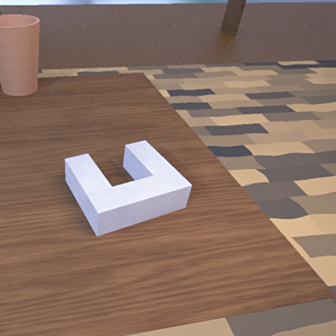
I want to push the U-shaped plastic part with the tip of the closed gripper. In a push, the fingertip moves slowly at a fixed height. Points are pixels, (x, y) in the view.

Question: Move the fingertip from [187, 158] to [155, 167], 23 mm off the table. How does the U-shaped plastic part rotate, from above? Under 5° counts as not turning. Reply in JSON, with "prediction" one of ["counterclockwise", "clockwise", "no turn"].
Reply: {"prediction": "no turn"}
